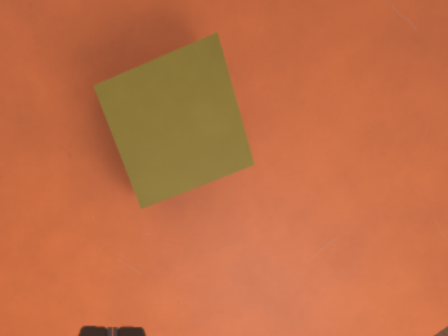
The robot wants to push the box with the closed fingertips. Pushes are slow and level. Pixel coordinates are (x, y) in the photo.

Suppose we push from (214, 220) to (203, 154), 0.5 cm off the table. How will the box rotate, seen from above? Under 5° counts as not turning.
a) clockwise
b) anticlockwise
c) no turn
b
